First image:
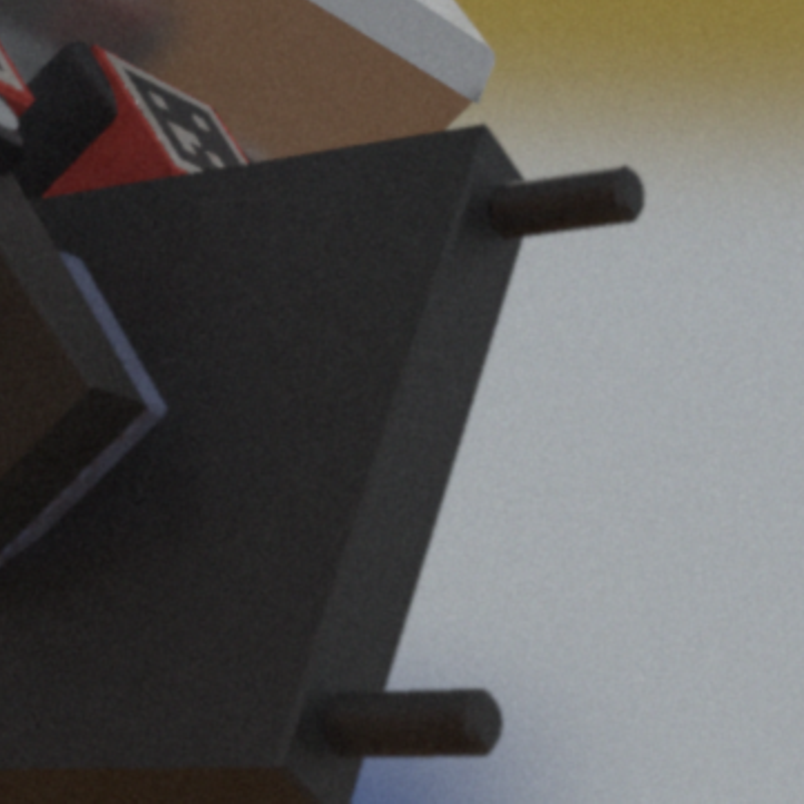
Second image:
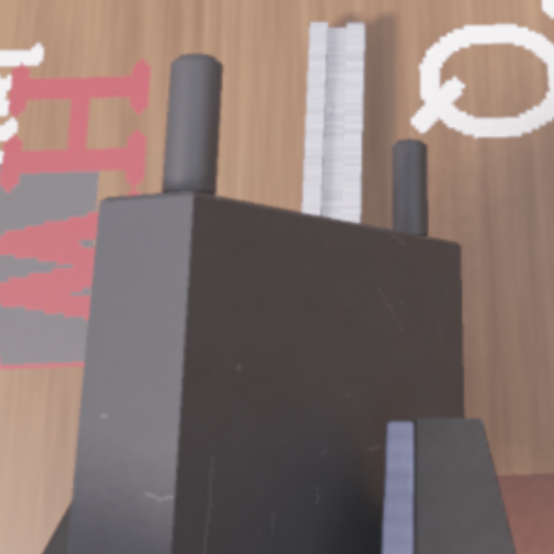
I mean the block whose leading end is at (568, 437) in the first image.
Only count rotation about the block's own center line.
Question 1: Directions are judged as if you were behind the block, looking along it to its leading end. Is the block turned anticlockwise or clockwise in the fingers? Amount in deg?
23 degrees anticlockwise

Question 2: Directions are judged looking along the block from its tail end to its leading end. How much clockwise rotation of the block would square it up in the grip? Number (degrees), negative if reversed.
23

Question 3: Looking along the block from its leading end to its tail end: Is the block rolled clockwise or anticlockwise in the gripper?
Clockwise

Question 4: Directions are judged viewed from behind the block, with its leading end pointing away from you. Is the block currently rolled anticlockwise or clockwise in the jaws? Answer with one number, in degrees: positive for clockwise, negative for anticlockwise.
-23
